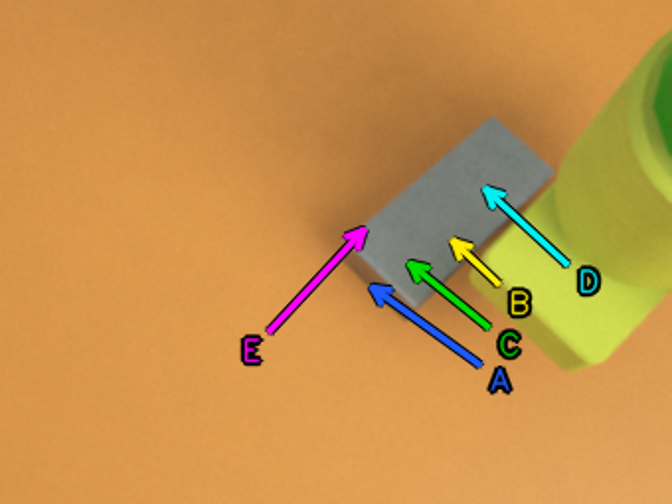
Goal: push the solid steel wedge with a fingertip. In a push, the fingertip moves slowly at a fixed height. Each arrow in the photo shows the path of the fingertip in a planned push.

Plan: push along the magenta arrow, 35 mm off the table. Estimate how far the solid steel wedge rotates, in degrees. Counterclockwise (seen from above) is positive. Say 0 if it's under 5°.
-9
